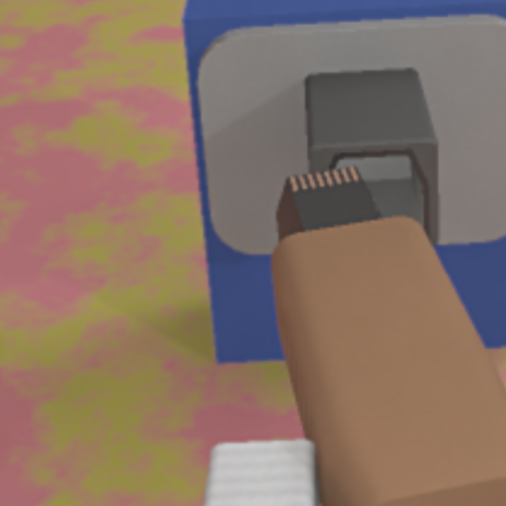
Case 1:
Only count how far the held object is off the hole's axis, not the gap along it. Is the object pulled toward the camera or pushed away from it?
pulled

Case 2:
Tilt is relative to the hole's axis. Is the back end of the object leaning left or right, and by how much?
Right, 9°

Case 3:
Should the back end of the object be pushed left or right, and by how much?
Left, 9°

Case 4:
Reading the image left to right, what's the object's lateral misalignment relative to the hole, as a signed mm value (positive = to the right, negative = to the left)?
-6.9 mm
